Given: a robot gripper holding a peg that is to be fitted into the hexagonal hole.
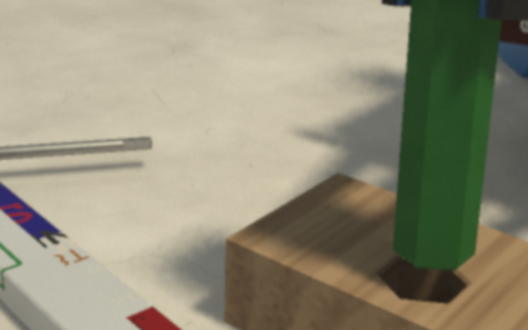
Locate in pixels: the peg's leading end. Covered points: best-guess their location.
[433, 255]
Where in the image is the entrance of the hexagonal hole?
[423, 277]
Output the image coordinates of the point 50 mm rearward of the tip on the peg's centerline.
[453, 45]
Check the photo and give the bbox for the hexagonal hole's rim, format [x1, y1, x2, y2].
[382, 256, 465, 301]
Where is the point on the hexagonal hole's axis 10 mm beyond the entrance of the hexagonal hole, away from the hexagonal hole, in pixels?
[428, 242]
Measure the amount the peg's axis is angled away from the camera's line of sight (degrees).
65.5°
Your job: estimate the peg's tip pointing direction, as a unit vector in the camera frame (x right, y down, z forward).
[-0.04, 0.94, 0.35]
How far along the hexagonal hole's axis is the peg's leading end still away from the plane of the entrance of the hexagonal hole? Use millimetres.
7.1 mm
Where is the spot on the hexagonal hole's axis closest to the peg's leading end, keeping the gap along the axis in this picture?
[427, 252]
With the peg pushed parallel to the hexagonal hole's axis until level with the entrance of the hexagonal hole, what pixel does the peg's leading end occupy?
[429, 280]
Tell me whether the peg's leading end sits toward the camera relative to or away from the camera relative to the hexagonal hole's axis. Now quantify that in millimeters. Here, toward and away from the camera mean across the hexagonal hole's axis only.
toward, 0.9 mm
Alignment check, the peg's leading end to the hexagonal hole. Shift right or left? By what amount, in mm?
left, 1.6 mm
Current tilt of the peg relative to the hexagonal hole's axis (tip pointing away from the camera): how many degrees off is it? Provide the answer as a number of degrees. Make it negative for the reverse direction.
-6.4
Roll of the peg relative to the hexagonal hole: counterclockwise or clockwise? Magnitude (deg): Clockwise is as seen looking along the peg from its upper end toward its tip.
counterclockwise, 1.4°
